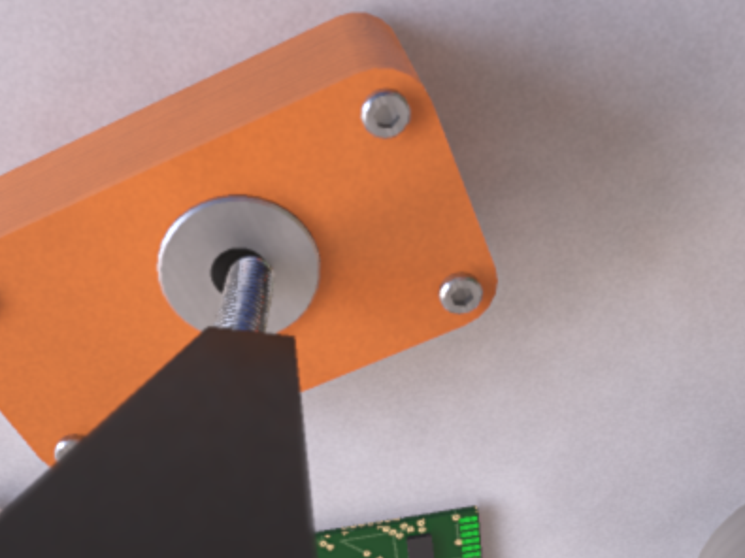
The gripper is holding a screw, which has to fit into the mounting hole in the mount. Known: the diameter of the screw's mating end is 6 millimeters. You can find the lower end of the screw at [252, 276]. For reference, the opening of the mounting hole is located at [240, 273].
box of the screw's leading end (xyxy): [229, 255, 275, 297]
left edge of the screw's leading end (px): [229, 275]

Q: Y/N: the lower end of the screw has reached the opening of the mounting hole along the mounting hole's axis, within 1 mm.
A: yes
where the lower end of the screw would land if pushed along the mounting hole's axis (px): [252, 275]
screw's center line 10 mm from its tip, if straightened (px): [252, 316]

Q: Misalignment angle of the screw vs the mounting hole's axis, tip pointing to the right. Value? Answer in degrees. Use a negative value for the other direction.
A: 6

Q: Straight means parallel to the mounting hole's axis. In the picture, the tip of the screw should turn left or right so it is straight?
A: left

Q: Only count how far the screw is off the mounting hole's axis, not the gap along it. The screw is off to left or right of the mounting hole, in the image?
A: Right

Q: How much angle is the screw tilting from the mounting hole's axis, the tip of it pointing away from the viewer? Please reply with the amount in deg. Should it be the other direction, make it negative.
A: 3
